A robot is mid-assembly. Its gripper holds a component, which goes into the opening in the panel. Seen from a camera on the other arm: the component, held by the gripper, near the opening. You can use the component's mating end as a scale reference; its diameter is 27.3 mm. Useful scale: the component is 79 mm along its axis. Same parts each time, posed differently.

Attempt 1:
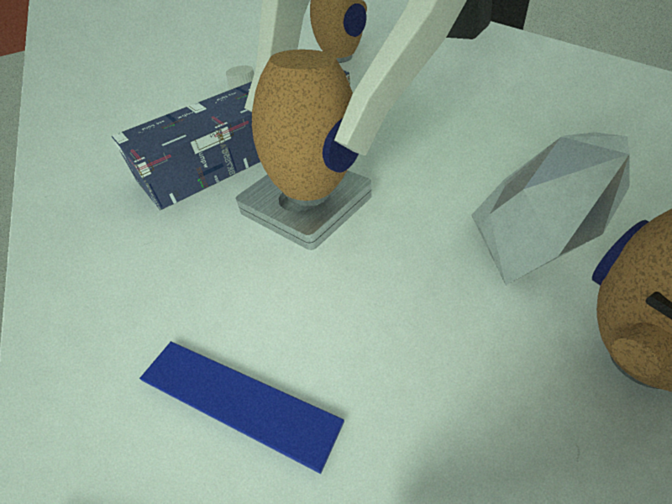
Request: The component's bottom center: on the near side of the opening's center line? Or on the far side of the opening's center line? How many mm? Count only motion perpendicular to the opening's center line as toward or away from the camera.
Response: Near side, 3.9 mm
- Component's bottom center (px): [307, 194]
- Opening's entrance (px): [300, 196]
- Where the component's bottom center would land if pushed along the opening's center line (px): [308, 198]

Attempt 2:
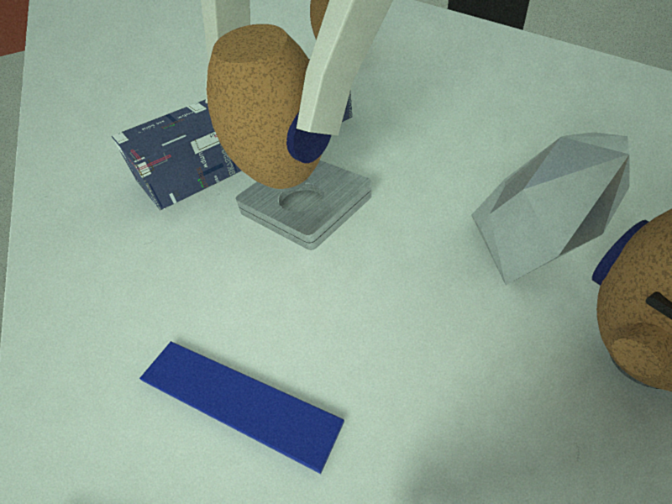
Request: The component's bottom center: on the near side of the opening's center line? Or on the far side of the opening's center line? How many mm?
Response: Near side, 4.2 mm
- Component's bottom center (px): [287, 176]
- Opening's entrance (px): [300, 196]
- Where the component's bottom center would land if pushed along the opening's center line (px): [293, 202]

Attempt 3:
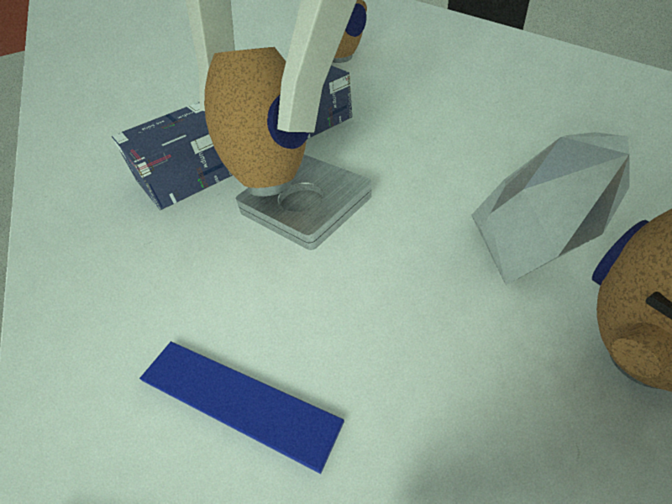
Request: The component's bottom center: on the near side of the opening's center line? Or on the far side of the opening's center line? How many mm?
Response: Far side, 6.9 mm
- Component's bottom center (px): [270, 189]
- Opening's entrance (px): [300, 196]
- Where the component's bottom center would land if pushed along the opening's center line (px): [272, 196]

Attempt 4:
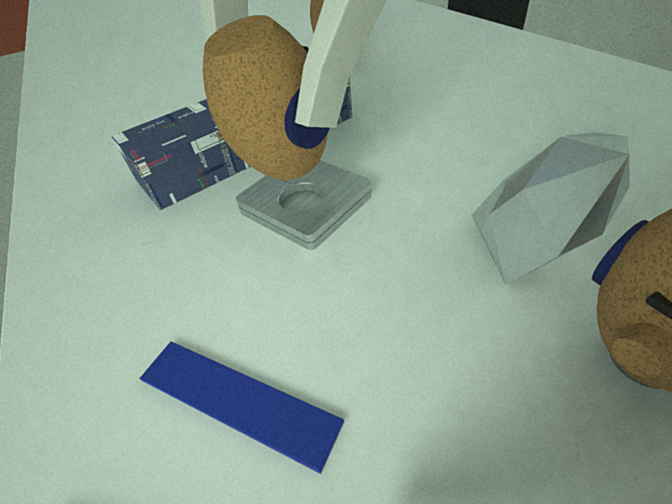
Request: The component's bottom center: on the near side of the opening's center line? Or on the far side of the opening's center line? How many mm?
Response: Near side, 2.0 mm
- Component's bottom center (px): [297, 168]
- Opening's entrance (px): [300, 196]
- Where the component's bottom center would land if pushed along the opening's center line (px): [303, 197]

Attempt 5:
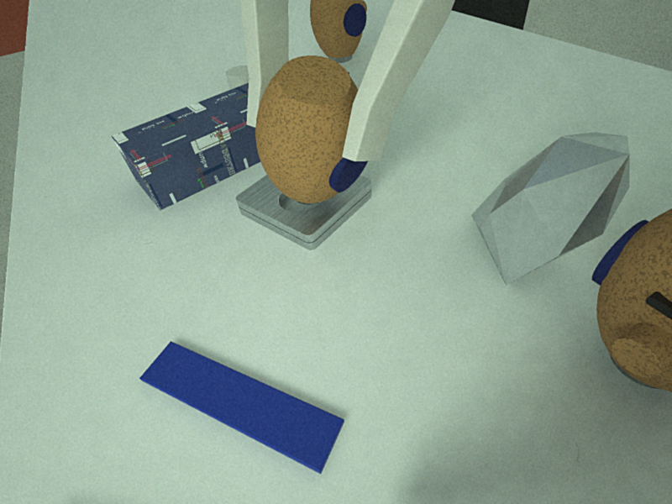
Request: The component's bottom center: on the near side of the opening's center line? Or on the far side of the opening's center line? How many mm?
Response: Near side, 1.7 mm
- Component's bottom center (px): [308, 187]
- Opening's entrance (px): [300, 196]
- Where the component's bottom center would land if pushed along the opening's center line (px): [310, 196]

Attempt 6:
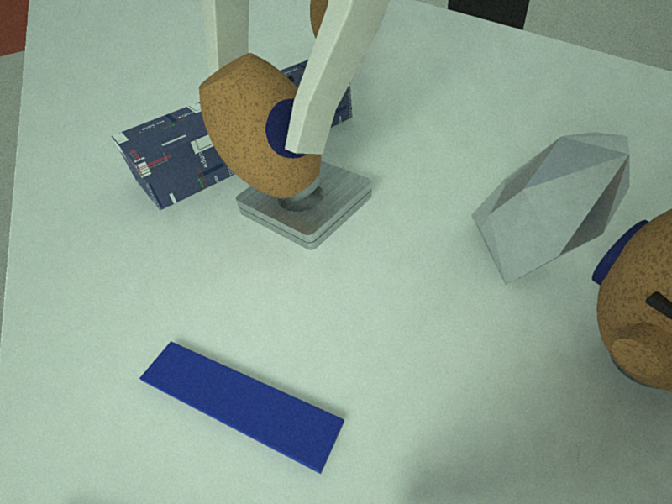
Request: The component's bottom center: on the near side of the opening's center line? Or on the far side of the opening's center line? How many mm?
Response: Far side, 1.3 mm
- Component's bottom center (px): [301, 188]
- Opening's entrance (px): [300, 196]
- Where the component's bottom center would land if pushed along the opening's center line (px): [303, 194]

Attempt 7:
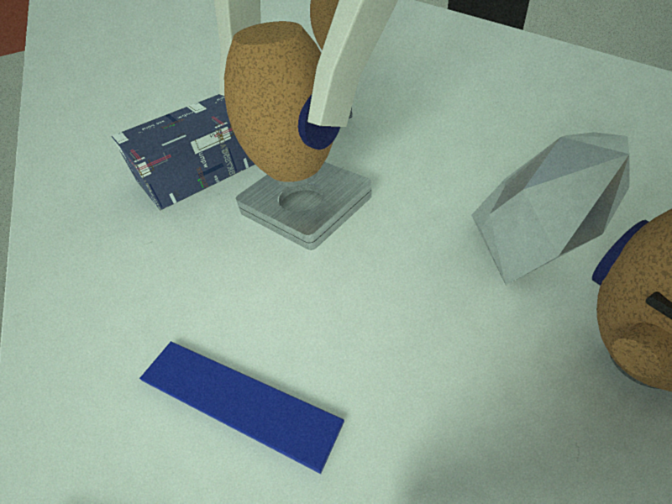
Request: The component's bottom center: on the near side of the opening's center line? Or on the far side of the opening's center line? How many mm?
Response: 0.0 mm
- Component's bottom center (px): [296, 174]
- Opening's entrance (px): [300, 196]
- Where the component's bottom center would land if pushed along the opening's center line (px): [300, 196]

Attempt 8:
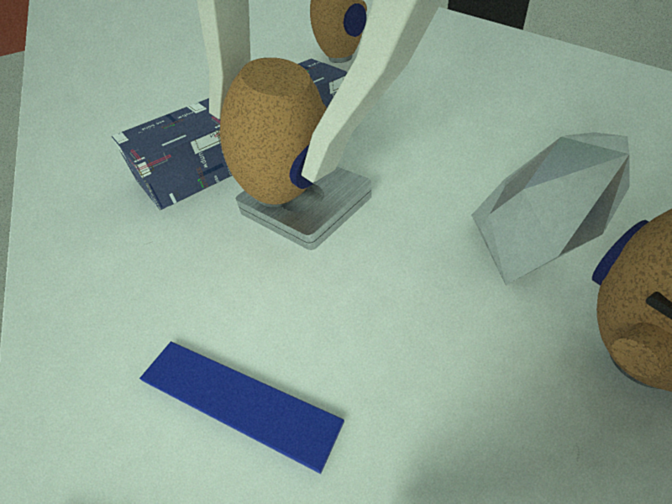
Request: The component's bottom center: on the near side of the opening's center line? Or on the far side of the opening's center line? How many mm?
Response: Far side, 5.8 mm
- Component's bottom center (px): [273, 192]
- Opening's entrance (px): [300, 196]
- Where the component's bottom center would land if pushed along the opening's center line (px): [274, 196]
